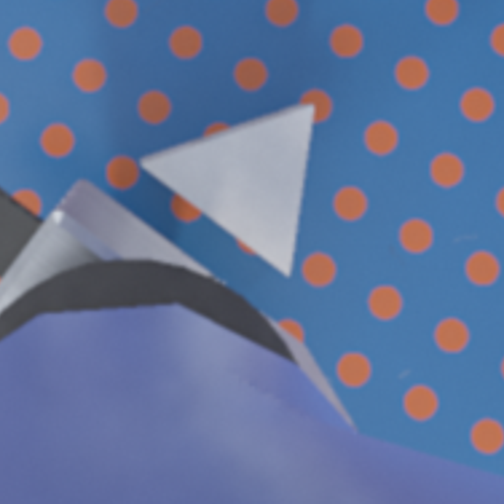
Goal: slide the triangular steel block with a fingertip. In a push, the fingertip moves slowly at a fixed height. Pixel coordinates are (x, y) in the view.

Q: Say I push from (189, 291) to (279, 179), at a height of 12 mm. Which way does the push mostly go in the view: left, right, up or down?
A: up

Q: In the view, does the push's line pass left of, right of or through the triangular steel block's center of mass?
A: Right of it

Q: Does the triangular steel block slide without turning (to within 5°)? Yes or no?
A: No
